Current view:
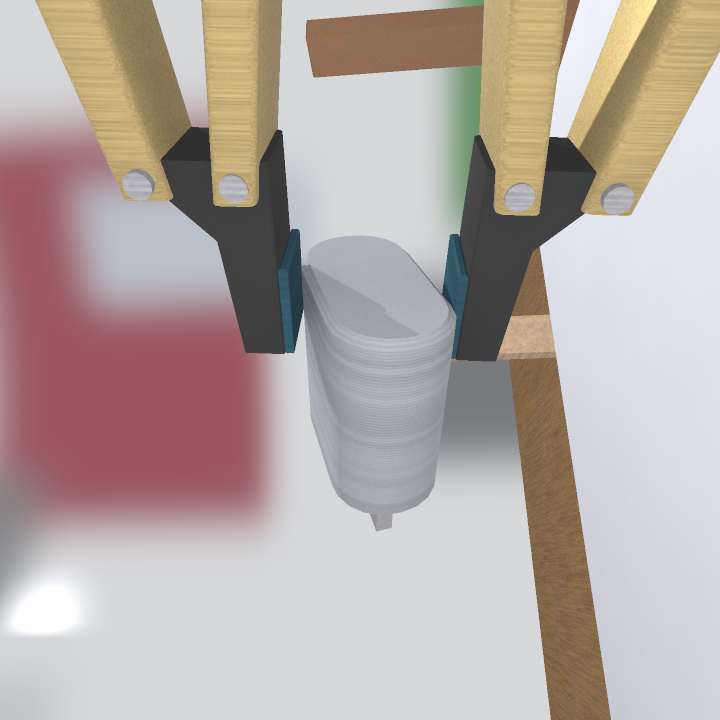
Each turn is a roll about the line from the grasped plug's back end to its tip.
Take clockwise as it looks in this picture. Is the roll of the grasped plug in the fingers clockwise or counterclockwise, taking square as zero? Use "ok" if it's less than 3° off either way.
counterclockwise

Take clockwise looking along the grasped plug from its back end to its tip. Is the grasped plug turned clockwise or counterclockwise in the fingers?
counterclockwise
